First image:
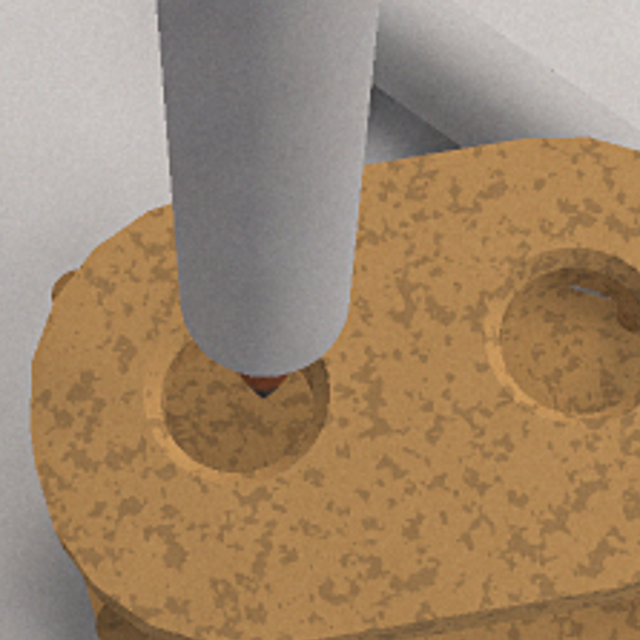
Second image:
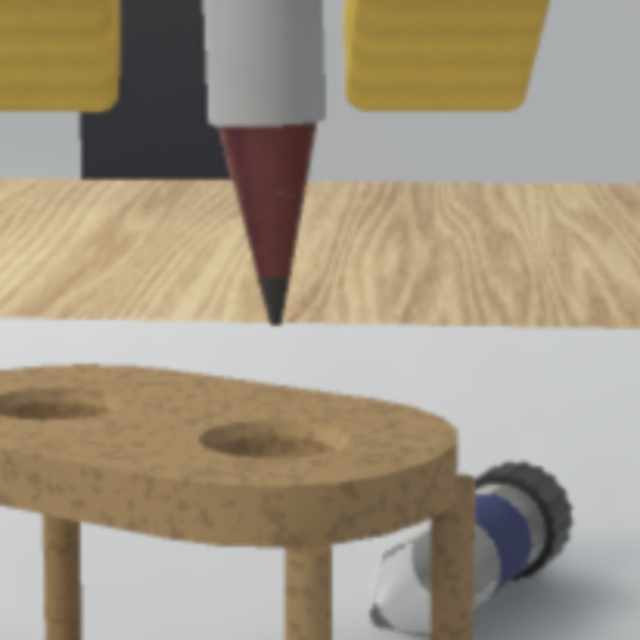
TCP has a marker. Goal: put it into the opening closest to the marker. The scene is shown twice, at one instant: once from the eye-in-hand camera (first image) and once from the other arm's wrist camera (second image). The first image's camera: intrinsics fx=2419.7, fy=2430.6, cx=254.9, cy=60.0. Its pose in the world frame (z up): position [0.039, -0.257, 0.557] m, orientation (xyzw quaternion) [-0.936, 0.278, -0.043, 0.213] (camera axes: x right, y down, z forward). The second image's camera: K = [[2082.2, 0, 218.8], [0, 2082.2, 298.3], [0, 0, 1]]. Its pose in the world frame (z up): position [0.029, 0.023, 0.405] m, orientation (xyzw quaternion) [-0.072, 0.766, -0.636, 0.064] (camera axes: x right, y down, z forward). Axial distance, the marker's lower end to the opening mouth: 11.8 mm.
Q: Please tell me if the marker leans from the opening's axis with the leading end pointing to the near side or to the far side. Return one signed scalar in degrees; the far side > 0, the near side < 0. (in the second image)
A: -0.8

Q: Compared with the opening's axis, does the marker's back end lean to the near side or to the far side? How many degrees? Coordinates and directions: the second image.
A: Far side, 0.8°

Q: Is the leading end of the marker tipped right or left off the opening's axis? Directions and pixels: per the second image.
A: Right

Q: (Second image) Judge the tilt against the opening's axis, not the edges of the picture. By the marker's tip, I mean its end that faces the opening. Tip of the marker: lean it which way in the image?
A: Left

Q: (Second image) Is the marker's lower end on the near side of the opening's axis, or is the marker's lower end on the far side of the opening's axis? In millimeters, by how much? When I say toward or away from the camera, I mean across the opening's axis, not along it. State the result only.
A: Far side, 4.5 mm
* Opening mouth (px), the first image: (236, 392)
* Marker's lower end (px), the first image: (263, 390)
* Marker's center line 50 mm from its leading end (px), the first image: (266, 150)
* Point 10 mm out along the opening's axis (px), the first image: (231, 357)
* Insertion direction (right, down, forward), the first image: [0.04, 0.42, 0.91]
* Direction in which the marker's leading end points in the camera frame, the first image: [0.00, 0.44, 0.90]
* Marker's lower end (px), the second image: (275, 325)
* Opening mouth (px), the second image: (274, 438)
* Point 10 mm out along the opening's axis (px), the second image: (273, 350)
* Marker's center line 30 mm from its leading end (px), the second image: (265, 55)
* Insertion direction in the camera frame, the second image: [0.01, 0.98, 0.18]
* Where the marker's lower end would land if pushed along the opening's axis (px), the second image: (276, 428)
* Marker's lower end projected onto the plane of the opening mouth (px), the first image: (268, 430)

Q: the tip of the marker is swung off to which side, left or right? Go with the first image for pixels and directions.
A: left

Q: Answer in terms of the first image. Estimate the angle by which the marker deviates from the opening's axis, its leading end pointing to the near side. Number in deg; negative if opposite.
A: 0.6
